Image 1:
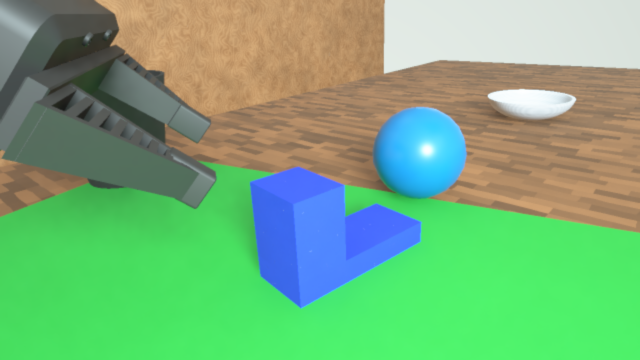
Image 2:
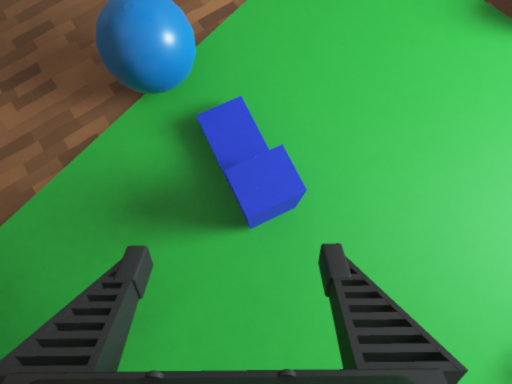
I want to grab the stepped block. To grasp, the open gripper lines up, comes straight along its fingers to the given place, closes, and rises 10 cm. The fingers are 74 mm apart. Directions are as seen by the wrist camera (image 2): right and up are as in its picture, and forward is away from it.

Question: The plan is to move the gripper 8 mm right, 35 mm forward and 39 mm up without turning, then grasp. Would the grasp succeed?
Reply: Yes.

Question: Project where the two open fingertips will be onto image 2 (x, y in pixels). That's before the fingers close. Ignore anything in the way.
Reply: (187, 172) and (321, 171)
